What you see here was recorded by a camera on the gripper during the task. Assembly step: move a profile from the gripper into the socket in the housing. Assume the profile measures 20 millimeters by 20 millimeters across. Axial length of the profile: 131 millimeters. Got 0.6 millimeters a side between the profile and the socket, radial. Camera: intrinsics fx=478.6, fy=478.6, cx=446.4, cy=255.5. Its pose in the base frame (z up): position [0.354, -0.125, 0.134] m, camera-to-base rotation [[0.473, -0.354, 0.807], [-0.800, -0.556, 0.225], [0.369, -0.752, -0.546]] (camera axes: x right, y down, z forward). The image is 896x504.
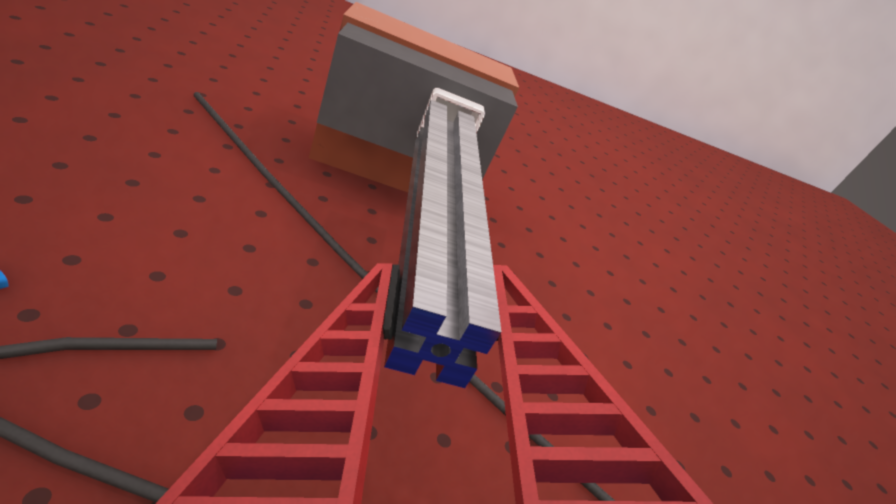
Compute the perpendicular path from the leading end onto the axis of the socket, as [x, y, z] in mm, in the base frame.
[2.1, -3.5, -3.3]
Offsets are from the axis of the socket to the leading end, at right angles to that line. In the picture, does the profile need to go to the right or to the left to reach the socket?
It needs to go to the right.
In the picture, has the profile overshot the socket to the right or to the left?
It has overshot to the left.
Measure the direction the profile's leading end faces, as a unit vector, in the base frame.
[0.86, 0.51, 0.00]
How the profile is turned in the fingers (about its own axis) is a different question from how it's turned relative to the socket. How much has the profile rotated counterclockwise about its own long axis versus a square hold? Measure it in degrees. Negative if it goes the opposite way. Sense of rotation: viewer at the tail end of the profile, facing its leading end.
-20.7
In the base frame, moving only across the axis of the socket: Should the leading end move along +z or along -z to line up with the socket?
-z
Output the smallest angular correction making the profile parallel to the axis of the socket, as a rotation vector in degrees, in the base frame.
[0, 0, 0]
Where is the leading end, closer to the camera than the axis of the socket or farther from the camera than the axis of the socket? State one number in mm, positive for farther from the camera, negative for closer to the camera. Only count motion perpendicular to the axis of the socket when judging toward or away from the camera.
-5
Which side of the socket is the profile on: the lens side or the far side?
the lens side
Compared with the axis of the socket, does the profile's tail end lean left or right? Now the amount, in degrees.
0.0°
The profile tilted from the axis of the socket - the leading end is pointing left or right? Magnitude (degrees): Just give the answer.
0.0°
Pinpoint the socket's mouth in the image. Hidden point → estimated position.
(450, 126)
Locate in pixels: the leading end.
(444, 129)
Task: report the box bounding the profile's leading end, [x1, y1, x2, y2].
[415, 99, 474, 156]
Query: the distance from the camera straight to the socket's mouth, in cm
23.4 cm
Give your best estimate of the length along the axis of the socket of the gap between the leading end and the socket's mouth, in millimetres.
15 mm
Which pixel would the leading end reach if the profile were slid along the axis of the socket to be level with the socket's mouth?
(444, 117)
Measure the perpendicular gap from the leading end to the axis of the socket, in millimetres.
5 mm
